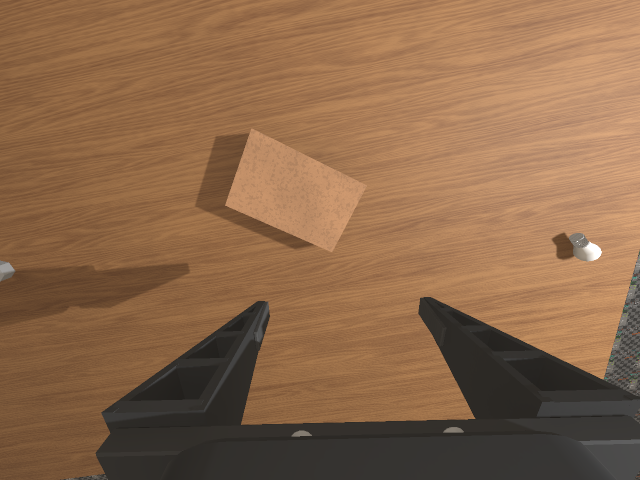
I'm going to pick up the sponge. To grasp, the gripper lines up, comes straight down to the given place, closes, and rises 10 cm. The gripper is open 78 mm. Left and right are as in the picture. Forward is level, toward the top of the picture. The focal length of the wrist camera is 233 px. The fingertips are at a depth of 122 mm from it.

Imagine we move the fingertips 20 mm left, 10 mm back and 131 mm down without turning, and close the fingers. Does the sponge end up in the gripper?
No
